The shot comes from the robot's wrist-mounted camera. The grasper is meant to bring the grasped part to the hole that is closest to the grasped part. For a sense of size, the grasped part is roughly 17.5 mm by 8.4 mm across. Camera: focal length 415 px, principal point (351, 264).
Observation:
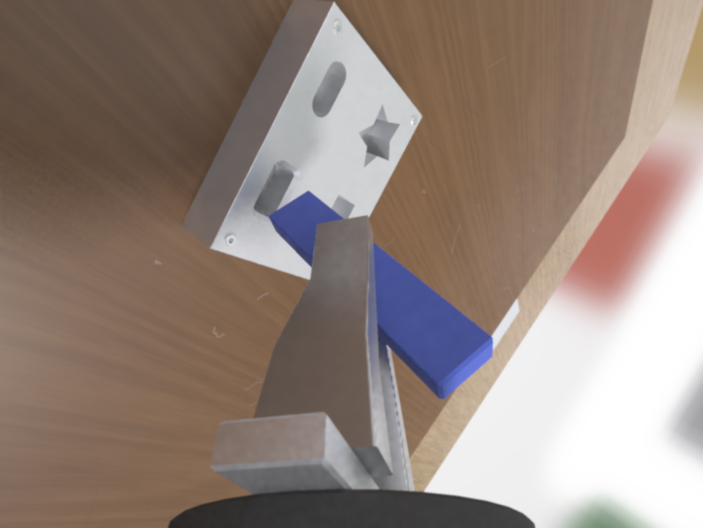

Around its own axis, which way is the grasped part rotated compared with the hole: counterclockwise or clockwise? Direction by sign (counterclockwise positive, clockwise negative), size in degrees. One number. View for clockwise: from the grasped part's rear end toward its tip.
-31
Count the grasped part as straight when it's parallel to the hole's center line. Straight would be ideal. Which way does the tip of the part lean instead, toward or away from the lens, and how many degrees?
Away from the lens, 5°
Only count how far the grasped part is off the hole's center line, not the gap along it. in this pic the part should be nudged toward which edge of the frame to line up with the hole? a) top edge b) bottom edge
a
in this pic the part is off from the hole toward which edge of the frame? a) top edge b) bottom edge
b
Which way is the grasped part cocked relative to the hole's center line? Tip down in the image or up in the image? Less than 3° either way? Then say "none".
Up
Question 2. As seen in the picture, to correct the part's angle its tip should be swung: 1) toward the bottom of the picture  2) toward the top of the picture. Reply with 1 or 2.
1
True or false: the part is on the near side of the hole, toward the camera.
True
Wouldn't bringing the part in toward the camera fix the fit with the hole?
No
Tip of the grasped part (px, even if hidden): (291, 210)
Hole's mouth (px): (277, 192)
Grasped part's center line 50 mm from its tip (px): (376, 287)
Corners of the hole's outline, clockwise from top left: (279, 163), (298, 174), (274, 220), (254, 211)
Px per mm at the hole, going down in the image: 2.6
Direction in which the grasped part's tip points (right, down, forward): [-0.57, -0.52, 0.63]
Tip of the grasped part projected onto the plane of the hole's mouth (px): (270, 198)
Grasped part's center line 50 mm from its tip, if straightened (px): (398, 269)
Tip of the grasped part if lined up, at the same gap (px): (298, 204)
